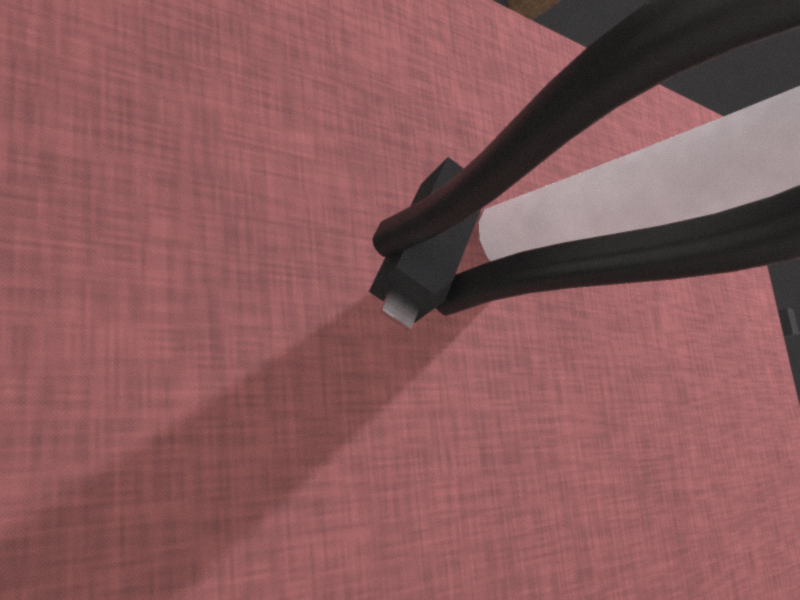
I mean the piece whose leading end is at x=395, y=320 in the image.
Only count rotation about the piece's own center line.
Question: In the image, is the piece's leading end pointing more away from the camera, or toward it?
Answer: Toward
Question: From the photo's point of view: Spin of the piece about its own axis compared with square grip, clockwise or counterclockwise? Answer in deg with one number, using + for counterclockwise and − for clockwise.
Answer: 14
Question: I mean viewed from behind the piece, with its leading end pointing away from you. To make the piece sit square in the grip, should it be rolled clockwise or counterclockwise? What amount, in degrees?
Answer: 14° counterclockwise
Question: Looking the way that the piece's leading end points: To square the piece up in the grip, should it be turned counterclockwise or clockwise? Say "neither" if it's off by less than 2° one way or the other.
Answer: Counterclockwise
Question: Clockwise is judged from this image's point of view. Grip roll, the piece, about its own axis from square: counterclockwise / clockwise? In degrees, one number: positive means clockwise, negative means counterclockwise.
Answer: -14
